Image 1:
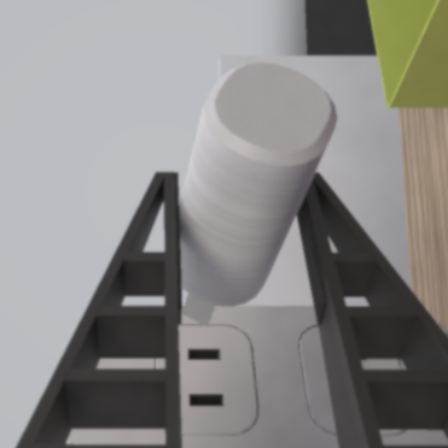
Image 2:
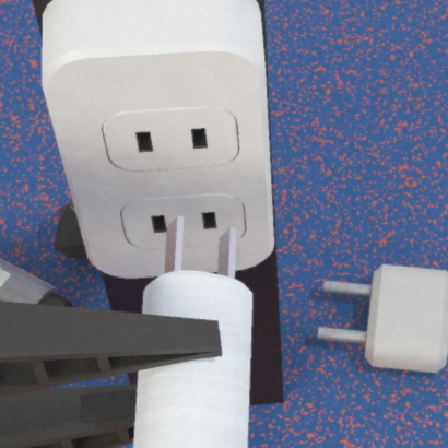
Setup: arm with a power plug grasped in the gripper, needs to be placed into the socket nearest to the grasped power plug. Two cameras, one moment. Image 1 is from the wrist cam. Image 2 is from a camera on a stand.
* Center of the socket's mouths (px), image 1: (205, 376)
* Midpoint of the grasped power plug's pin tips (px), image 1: (207, 297)
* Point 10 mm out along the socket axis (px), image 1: (207, 354)
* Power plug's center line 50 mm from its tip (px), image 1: (257, 152)
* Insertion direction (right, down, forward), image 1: [0.00, 0.70, 0.71]
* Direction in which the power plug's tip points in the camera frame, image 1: [-0.12, 0.62, 0.77]
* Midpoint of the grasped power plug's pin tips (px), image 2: (201, 226)
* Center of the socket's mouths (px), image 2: (172, 140)
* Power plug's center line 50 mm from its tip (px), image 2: (191, 440)
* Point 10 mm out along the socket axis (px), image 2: (173, 175)
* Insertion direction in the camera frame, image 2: [-0.11, -0.86, 0.50]
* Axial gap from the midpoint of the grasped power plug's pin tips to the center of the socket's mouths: 24.4 mm
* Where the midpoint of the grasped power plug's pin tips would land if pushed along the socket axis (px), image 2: (197, 137)
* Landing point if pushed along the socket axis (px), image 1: (202, 355)

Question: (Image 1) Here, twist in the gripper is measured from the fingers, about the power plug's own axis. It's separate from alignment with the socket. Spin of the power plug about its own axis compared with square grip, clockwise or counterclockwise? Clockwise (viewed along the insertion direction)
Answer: Clockwise

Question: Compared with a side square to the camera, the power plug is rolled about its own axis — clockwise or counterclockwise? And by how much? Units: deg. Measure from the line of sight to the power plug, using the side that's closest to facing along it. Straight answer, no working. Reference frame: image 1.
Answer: Clockwise, 9°

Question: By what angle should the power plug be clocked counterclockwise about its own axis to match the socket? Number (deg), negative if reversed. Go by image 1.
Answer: 27

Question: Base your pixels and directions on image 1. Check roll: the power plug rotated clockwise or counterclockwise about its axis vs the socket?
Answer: Clockwise

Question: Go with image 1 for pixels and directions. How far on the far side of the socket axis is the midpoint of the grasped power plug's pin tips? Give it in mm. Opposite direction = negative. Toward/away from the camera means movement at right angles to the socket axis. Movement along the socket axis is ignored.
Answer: 5.8

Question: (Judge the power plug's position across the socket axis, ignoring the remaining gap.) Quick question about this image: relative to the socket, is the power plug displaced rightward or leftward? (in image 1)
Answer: It's displaced leftward.

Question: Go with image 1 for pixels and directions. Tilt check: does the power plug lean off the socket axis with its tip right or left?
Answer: Left

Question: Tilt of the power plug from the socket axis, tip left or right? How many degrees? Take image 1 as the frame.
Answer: Left, 8°

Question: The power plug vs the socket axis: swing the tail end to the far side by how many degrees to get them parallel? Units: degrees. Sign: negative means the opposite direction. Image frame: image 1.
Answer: 5

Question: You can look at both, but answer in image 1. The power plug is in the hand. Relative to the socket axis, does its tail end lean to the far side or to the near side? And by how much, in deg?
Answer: Near side, 5°
